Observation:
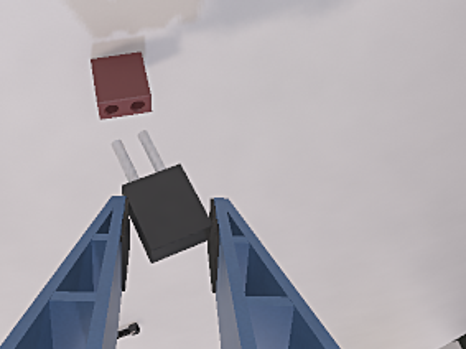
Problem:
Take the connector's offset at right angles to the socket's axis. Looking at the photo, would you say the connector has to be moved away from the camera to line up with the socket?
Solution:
Yes
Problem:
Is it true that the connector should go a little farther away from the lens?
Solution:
Yes
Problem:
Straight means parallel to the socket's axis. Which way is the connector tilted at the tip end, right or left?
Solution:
Left
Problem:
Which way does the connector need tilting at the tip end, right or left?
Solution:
Right
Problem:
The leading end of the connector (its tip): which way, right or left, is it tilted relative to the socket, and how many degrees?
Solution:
Left, 14°
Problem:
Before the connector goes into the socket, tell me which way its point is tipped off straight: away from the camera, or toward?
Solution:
Toward
